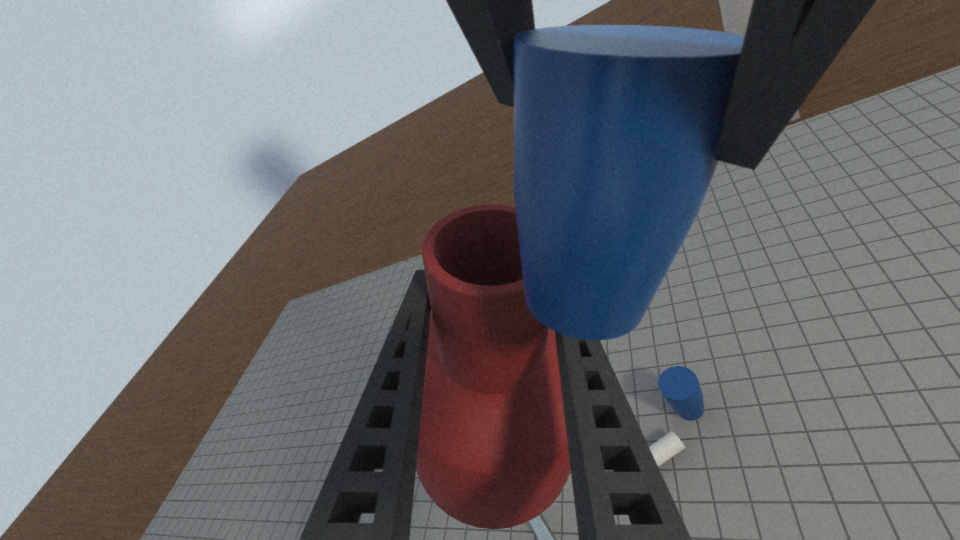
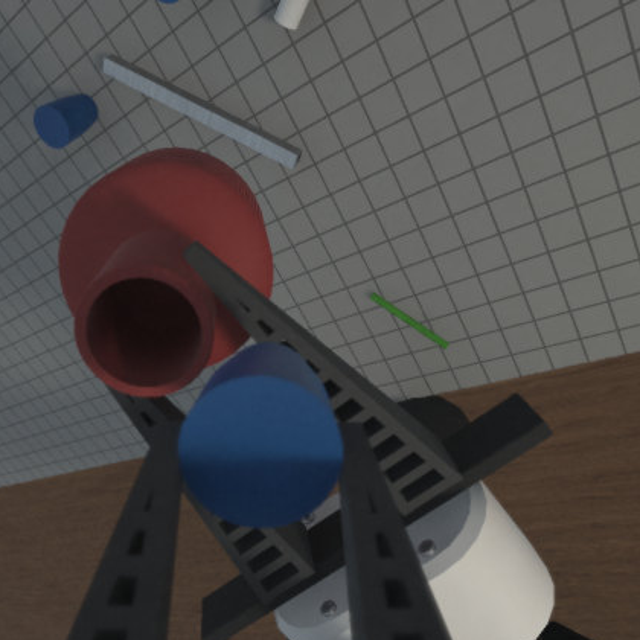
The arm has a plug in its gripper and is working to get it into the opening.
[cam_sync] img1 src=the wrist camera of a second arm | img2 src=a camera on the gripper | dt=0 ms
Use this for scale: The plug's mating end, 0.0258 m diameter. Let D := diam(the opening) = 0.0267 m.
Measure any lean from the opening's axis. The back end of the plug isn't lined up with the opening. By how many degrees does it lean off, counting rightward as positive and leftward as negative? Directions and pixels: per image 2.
-6°

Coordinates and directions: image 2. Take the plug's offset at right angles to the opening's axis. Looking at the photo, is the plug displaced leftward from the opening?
No

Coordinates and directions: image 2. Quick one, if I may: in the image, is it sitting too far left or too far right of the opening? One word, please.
right

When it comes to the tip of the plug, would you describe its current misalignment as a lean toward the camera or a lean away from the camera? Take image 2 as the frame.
Away

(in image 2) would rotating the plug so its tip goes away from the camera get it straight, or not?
no

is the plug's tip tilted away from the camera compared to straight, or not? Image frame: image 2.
yes

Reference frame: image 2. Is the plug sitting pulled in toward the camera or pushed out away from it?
Pushed out away from the camera, 5.5 mm.
